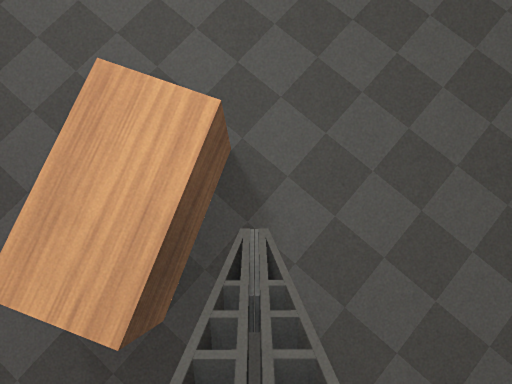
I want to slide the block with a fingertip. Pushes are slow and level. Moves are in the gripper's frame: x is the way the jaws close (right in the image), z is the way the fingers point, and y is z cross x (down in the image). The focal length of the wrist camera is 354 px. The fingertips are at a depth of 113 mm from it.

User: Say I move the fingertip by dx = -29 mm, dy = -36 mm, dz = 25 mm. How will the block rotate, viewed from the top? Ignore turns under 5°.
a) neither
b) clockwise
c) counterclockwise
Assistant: c

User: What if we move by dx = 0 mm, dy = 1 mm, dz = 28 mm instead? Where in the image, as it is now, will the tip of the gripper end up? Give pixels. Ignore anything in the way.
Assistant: (254, 208)

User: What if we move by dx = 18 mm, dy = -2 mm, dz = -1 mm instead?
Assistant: (310, 241)
